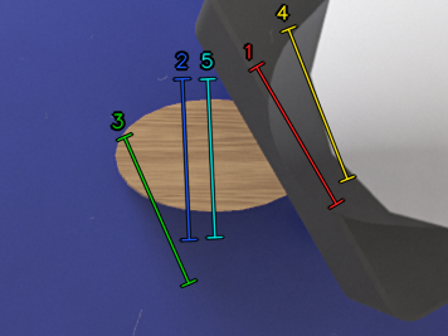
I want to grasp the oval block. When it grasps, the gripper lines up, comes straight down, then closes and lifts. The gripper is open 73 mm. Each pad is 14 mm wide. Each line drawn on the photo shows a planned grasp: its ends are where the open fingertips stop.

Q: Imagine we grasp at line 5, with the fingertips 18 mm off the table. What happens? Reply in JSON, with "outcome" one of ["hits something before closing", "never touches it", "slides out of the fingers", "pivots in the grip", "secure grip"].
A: {"outcome": "secure grip"}
